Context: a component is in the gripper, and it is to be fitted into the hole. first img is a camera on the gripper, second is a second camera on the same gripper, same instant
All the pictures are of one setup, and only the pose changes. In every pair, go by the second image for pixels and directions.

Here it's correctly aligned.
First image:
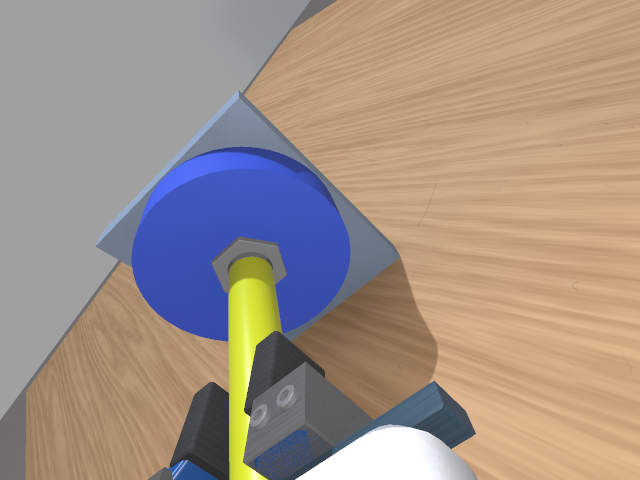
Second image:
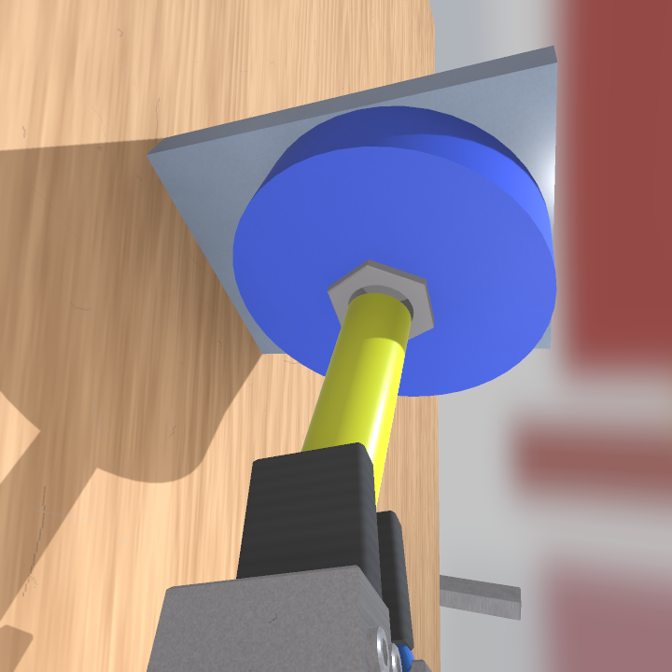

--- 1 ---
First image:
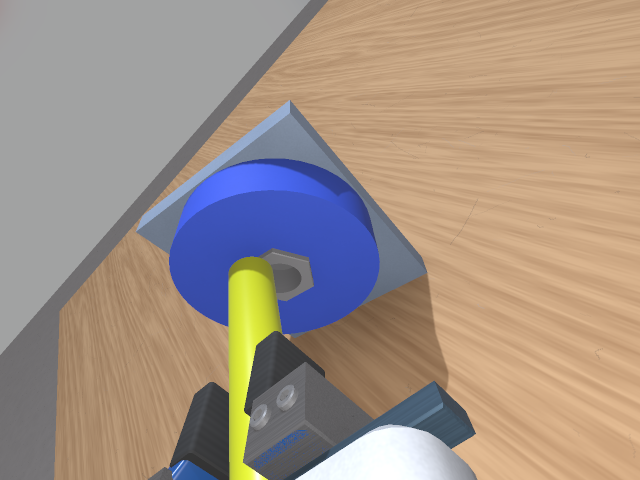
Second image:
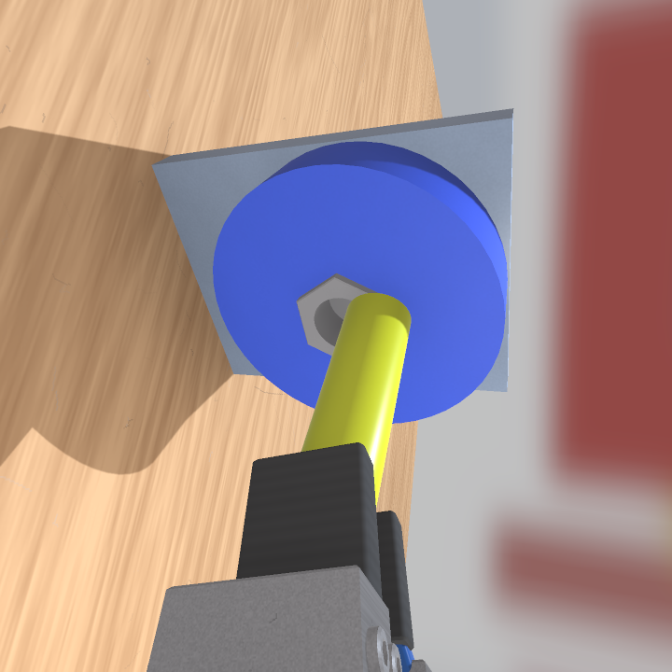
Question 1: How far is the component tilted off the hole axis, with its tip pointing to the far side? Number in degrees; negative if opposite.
-9

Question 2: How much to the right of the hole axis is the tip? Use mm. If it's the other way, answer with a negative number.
8.7

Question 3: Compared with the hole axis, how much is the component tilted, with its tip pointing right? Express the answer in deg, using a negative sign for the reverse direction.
-7

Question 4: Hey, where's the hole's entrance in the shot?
(343, 325)

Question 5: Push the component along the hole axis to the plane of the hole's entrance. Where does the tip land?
(381, 311)

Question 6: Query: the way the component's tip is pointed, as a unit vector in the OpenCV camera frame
[0.24, -0.72, 0.65]

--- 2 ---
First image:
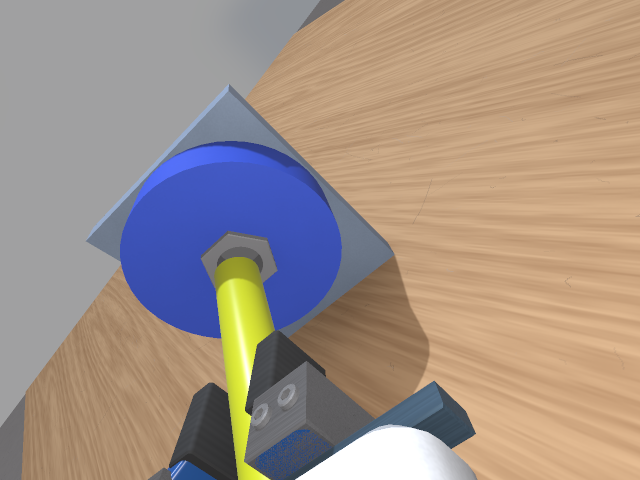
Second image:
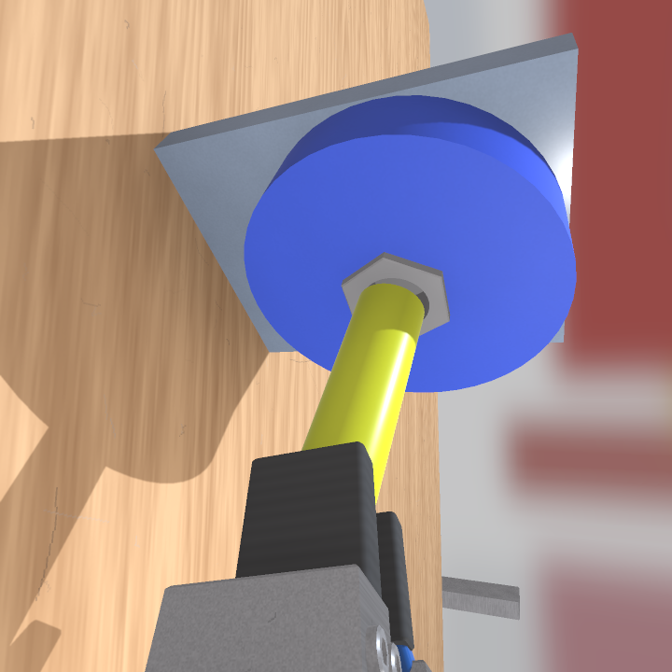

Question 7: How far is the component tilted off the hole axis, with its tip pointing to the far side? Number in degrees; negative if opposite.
-5

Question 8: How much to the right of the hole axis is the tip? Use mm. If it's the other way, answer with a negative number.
-1.0

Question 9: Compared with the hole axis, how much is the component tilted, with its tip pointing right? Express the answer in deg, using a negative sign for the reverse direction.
4

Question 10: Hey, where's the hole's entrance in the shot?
(395, 304)

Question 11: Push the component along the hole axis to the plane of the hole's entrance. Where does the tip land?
(392, 298)

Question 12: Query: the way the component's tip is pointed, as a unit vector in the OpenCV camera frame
[0.30, -0.76, 0.58]
